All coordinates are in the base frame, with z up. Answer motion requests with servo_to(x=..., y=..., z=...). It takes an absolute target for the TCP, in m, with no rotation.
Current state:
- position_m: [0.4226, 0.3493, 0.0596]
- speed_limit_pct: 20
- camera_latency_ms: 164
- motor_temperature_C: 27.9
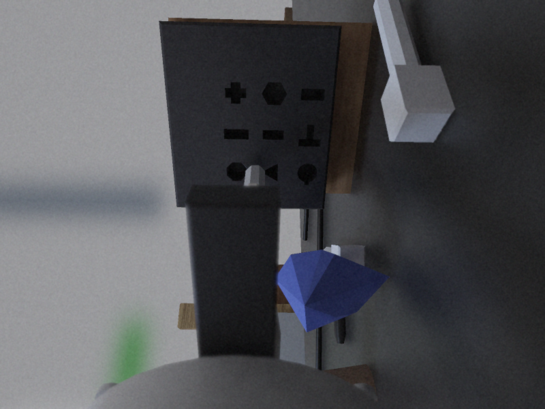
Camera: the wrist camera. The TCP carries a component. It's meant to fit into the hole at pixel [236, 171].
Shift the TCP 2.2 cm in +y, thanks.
servo_to(x=0.4226, y=0.3713, z=0.0596)
